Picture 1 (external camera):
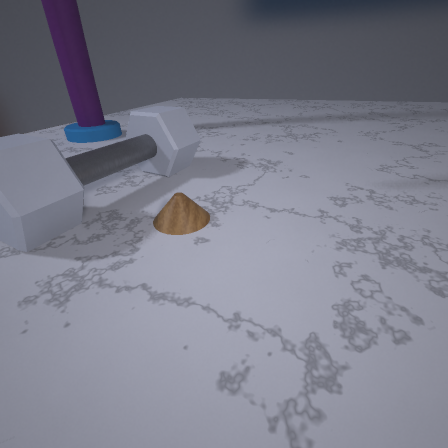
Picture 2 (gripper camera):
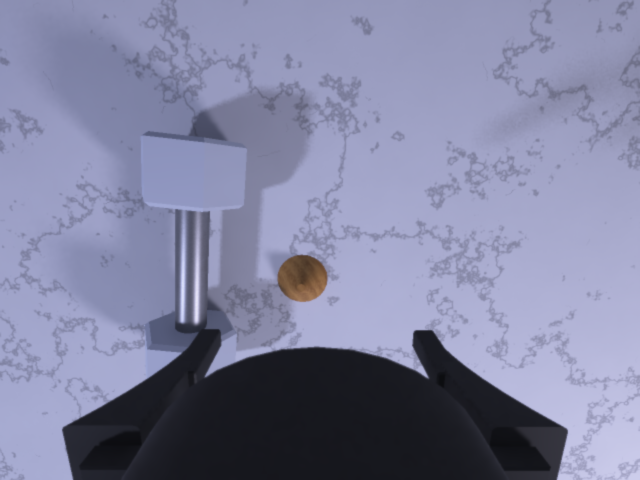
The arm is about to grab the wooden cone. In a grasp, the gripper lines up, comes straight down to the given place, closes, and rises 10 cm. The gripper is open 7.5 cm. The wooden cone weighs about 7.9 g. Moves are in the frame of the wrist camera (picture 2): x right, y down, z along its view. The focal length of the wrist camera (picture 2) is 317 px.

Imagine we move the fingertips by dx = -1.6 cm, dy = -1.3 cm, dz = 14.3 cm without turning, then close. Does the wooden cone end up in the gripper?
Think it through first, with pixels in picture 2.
Open fingertips: (255, 269) and (343, 270)
Their height above the table: 1.2 cm
Way in: clear.
The fingers overlap it by 0.2 cm from their tips.
They meet a corner or a slope.
That's too steep for friction to hold.
Answer: No.

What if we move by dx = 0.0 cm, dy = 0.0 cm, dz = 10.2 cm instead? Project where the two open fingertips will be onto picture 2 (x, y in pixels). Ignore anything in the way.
(265, 293) and (370, 294)

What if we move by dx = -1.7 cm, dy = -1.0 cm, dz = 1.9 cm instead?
(197, 303) and (362, 304)

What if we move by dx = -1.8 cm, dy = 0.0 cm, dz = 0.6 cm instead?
(183, 332) and (365, 333)

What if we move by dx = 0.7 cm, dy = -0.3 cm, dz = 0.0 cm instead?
(239, 330) and (429, 332)

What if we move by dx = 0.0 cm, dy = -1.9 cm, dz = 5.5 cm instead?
(251, 274) and (384, 275)

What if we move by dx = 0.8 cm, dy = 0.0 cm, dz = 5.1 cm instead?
(264, 309) and (400, 310)

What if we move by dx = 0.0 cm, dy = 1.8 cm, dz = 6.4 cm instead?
(254, 335) and (381, 335)

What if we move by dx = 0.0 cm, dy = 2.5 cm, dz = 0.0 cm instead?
(221, 400) and (412, 400)
